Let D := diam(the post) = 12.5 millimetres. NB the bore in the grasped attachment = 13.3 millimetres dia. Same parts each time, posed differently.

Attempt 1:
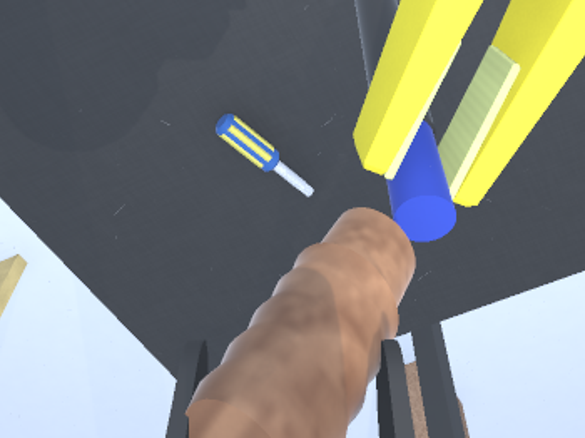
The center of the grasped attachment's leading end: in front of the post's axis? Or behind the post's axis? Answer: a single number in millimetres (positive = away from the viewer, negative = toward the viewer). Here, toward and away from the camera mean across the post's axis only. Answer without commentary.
0.4
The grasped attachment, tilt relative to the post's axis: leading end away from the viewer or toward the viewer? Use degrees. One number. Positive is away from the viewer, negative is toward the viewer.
17
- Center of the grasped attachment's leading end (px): (373, 247)

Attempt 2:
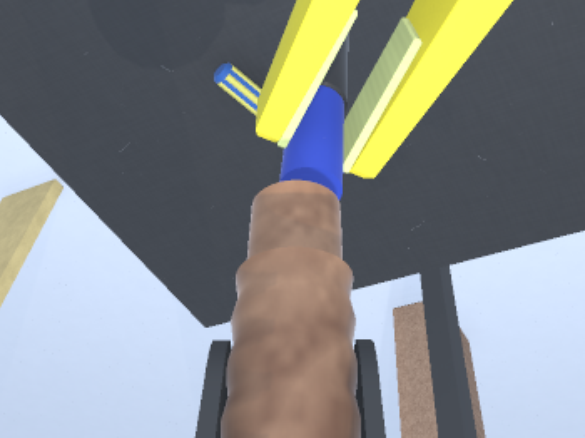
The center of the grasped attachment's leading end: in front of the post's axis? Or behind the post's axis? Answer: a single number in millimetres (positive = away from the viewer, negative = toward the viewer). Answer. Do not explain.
0.9
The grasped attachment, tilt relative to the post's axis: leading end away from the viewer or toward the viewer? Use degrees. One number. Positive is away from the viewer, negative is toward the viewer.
-4
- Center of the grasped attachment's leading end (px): (296, 206)

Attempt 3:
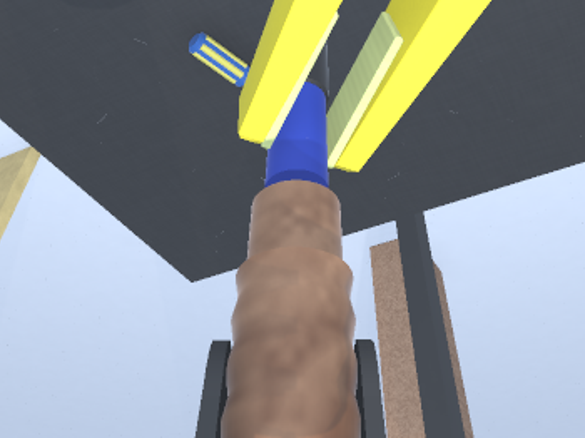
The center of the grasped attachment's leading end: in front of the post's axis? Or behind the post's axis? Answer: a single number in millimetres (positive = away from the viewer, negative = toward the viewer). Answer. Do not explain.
0.0
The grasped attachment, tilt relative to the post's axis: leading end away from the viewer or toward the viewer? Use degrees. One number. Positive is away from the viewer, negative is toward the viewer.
0
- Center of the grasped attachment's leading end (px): (296, 206)

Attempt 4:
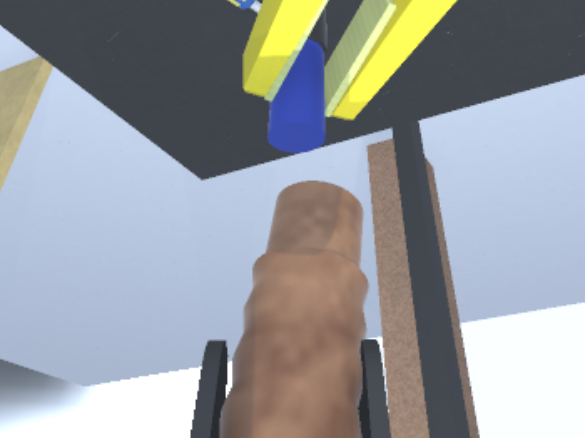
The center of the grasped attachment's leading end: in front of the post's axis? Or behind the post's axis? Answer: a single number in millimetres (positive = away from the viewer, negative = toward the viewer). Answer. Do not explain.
-3.9
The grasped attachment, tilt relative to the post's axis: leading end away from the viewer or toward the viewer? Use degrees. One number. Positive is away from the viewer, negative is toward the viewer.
9
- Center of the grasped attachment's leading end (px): (319, 208)
